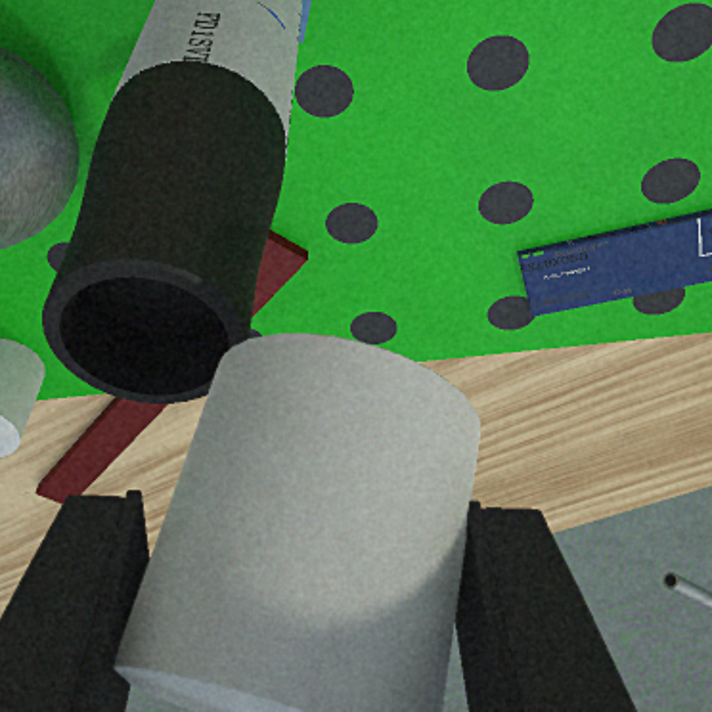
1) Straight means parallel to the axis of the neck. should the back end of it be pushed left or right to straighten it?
right
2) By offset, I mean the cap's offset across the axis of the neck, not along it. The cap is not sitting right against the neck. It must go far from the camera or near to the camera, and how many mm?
Far from the camera, by 5.1 mm.
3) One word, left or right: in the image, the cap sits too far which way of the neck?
right
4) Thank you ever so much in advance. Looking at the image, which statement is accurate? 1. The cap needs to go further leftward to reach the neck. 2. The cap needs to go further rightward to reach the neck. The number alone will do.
1
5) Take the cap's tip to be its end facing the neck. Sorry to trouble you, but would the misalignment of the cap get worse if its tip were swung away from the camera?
No
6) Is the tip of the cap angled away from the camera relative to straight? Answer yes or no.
no
